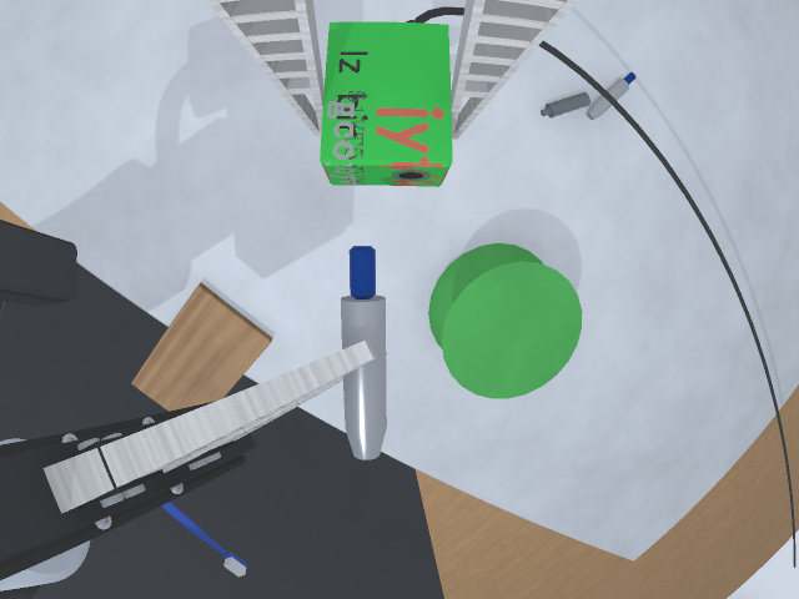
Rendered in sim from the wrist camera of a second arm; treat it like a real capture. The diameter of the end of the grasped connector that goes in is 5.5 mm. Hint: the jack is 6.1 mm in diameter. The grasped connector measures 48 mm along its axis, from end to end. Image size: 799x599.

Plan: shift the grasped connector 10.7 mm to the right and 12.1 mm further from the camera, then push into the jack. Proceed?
Not yet. Tilt the grasped connector's tail end 10 degrees nearer to the camera, pivoting on its leading end. Then make that move, and push it straight in.
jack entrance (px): (411, 175)
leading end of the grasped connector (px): (362, 246)
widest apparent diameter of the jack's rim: 25 px
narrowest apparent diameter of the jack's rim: 7 px
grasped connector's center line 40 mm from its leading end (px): (365, 423)
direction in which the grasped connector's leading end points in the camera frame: [-0.01, -0.99, -0.16]
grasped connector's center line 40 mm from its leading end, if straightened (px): (359, 434)
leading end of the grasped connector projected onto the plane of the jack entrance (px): (364, 159)
